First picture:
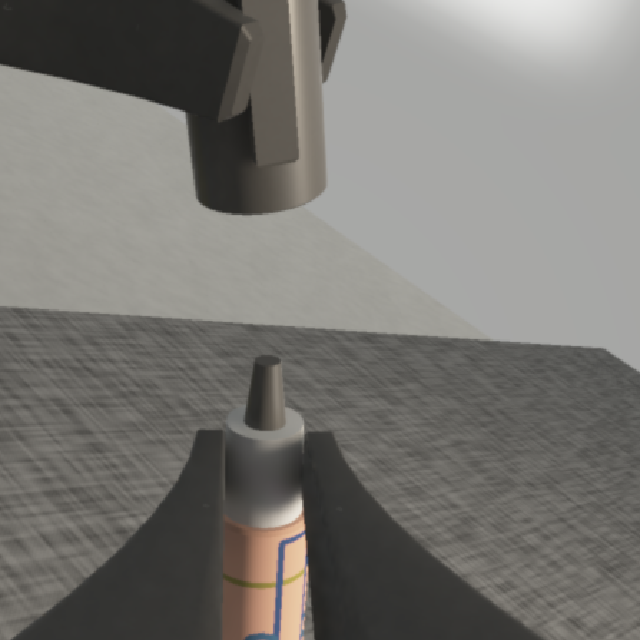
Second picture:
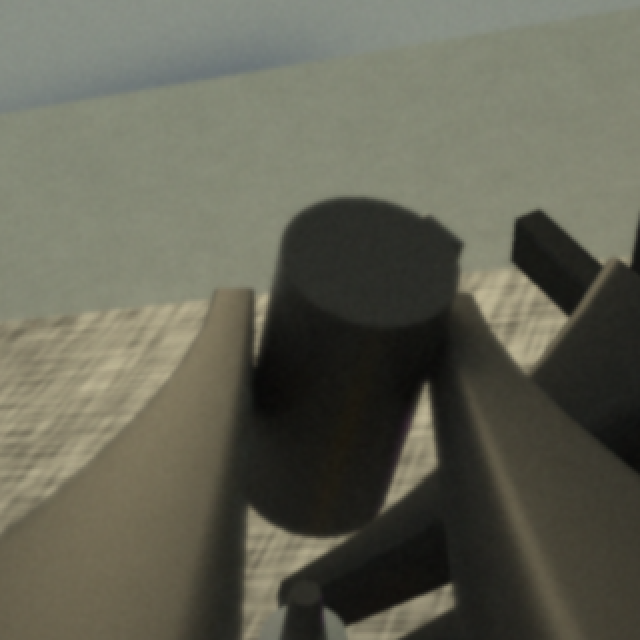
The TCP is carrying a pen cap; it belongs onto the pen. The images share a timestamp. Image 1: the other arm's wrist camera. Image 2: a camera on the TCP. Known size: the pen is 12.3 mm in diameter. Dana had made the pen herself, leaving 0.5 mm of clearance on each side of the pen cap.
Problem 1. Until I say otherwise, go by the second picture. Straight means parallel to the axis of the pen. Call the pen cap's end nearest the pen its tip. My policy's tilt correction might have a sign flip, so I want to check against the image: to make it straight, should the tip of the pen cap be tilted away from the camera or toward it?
The tip should be tilted toward the camera.
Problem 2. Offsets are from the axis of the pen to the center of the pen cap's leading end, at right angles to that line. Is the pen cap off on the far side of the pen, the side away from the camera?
No
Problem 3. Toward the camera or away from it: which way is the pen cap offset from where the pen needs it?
Toward
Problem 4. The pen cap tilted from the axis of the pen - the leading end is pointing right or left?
Left
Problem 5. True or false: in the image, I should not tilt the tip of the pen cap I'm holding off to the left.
True
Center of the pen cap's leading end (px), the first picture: (261, 189)
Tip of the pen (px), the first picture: (267, 360)
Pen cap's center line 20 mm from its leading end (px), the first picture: (246, 27)
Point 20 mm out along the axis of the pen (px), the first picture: (274, 220)
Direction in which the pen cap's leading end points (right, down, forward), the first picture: [0.11, 0.83, 0.55]
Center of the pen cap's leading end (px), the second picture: (311, 473)
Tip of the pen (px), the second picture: (305, 592)
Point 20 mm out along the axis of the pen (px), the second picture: (310, 482)
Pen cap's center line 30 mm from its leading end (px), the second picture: (364, 281)
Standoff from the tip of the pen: 24 mm
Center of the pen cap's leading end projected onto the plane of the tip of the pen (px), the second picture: (306, 606)
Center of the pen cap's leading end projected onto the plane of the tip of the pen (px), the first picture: (254, 357)
